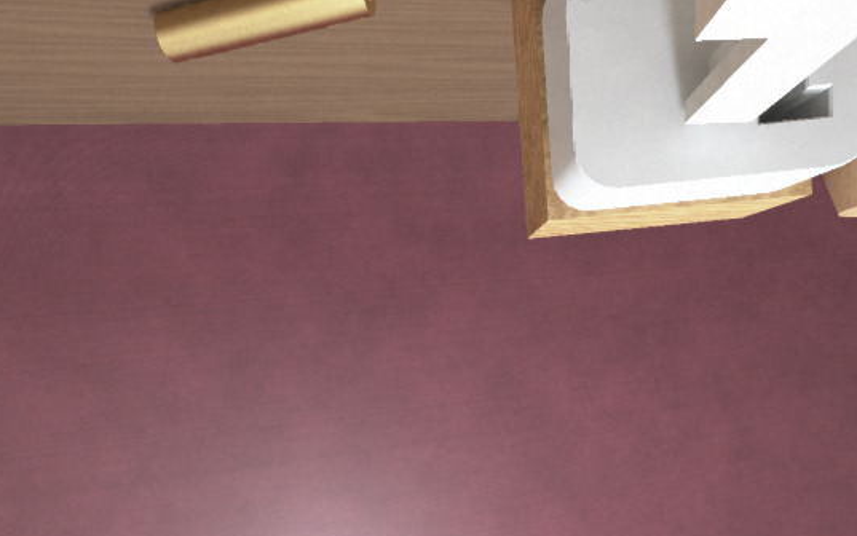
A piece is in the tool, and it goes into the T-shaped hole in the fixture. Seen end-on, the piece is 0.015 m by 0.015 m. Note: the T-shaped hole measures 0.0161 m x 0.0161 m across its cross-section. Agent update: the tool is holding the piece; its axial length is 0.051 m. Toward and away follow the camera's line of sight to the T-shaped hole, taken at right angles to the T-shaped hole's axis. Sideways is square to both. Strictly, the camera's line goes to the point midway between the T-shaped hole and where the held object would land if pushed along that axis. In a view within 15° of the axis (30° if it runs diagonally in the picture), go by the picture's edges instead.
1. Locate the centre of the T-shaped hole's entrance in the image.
x=794, y=83

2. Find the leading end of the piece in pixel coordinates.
x=718, y=90

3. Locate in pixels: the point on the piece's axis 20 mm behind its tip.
x=762, y=45

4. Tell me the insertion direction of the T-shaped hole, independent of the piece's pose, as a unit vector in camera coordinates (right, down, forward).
[0.05, -0.11, 0.99]

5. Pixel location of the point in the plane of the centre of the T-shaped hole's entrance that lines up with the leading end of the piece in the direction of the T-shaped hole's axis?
x=716, y=91

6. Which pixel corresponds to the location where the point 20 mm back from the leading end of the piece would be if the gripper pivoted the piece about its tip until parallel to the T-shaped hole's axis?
x=765, y=52

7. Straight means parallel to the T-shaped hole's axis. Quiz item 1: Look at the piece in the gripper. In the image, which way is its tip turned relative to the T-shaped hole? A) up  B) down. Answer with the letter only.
B

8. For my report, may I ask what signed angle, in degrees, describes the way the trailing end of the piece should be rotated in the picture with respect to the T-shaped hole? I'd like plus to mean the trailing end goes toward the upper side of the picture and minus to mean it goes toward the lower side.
-4°

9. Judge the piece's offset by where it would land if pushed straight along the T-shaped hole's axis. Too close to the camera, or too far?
Too close.

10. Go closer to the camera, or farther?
Farther.

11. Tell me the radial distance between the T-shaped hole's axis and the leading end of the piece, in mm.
17.7 mm
